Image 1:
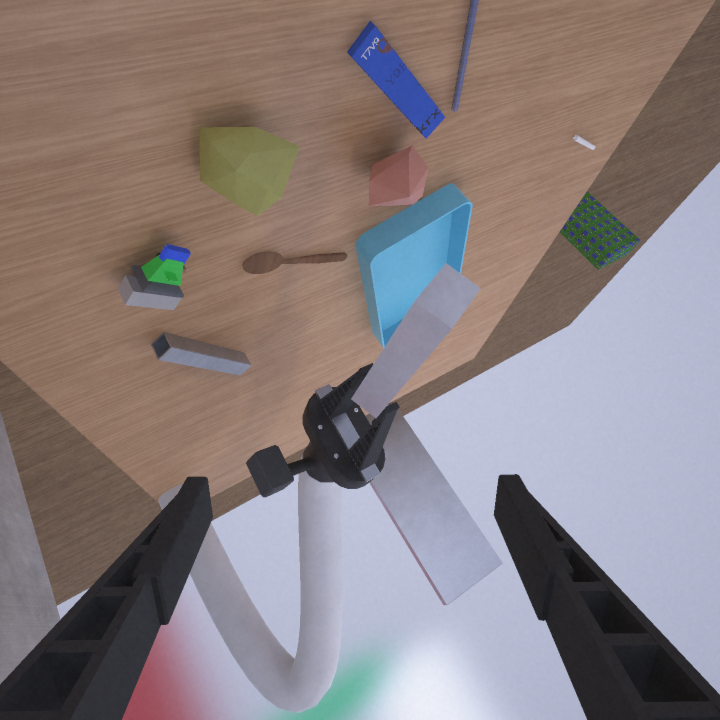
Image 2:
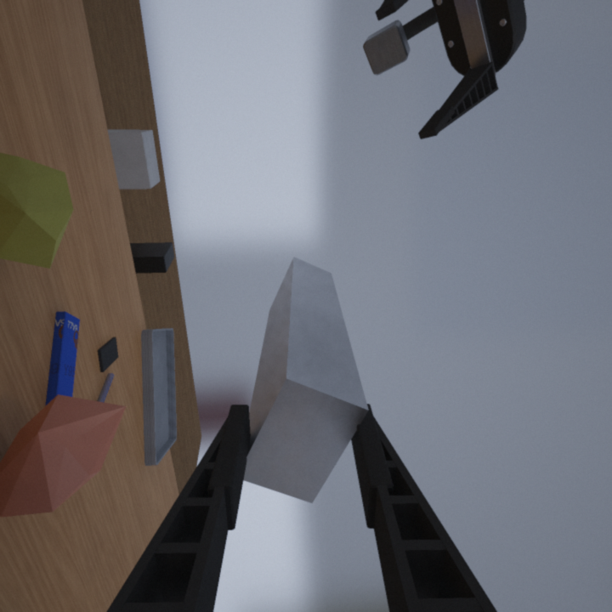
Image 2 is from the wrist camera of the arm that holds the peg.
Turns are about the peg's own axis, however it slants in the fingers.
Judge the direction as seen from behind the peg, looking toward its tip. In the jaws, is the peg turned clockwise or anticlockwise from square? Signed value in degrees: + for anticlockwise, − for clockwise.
-24
